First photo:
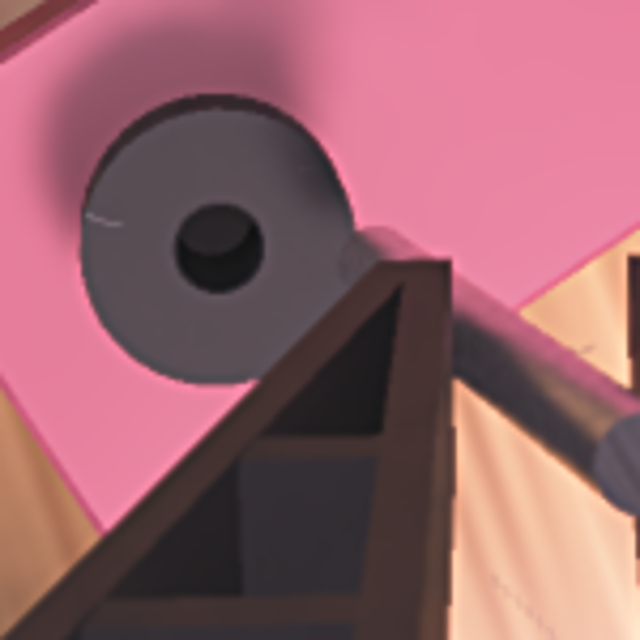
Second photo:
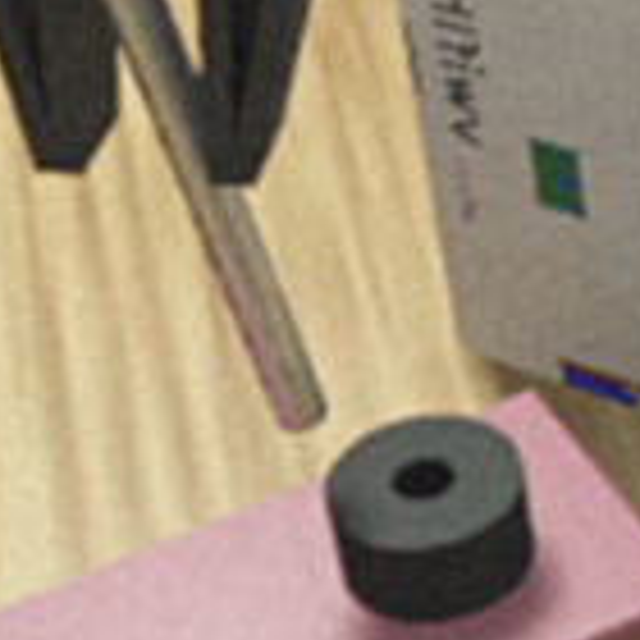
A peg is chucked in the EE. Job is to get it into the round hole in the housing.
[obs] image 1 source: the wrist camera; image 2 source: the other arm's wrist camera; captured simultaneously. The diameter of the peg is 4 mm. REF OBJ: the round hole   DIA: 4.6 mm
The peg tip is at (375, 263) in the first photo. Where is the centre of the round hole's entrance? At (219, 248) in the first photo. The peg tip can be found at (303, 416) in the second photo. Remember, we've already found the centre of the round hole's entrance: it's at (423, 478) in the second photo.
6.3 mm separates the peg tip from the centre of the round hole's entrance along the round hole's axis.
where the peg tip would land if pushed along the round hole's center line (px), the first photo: (365, 244)
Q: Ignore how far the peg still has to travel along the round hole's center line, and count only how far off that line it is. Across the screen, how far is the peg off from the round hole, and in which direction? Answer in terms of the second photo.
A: 7.6 mm to the left
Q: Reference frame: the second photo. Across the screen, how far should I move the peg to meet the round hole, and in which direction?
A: 7.6 mm to the right
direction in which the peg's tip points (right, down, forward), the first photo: [-0.26, 0.01, 0.97]
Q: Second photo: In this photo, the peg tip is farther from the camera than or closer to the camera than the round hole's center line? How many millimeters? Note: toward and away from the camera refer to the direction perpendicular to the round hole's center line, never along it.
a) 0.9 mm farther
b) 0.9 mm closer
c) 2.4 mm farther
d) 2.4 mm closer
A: c
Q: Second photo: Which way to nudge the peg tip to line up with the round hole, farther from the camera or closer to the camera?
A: closer
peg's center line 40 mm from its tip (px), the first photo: (585, 420)
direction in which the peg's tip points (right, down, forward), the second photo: [0.19, 0.77, 0.61]
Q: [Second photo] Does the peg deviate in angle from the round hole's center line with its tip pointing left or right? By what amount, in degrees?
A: right, 7.2 degrees
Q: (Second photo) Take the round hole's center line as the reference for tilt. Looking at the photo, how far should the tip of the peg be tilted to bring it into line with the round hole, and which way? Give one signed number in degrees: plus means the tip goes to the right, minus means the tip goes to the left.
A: -7.2°
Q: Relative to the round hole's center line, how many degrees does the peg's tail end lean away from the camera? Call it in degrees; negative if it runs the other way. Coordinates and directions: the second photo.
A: 2.3
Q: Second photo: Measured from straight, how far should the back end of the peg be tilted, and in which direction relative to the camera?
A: 2.3°, toward the camera
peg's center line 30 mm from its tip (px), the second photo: (164, 73)
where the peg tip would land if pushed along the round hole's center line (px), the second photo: (318, 480)
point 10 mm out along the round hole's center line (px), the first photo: (225, 279)
